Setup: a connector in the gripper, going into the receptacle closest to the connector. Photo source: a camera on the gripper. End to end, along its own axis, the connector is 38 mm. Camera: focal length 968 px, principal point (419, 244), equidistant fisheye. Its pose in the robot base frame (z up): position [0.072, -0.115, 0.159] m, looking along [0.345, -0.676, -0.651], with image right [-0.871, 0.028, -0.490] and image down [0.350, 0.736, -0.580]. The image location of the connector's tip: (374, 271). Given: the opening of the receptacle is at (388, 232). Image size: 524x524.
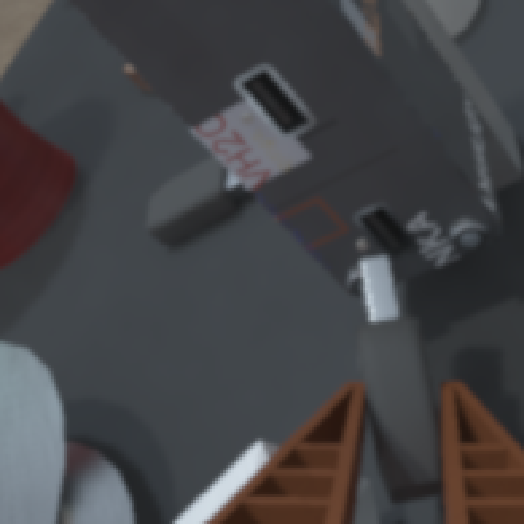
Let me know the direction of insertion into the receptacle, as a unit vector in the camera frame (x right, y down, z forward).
[-0.08, -0.72, 0.69]

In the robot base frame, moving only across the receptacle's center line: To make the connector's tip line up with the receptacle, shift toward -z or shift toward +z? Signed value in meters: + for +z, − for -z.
-0.0016

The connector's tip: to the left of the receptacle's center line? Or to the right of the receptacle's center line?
left

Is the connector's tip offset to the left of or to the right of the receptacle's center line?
left

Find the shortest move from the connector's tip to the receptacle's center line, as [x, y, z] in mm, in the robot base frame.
[-2.5, -0.1, -1.6]

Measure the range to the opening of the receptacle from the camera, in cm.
17.1 cm

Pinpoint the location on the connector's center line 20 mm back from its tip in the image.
(395, 382)

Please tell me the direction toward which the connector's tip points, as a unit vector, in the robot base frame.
[0.00, -0.94, 0.34]

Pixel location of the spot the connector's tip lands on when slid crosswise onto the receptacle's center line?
(391, 271)

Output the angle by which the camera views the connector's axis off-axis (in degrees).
67

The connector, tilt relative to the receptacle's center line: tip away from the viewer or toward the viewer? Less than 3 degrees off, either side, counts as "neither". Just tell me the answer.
toward

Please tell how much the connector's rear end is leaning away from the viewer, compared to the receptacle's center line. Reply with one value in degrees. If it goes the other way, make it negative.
+19

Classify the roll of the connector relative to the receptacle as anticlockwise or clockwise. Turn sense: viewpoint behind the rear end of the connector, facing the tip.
clockwise

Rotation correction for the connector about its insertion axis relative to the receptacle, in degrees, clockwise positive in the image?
-29

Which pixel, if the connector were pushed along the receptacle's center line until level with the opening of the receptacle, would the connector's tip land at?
(371, 232)

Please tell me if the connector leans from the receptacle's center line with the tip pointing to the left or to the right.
left

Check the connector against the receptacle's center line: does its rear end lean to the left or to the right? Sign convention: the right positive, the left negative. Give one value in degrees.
+6

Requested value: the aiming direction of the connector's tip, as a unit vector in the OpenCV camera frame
[-0.19, -0.89, 0.41]
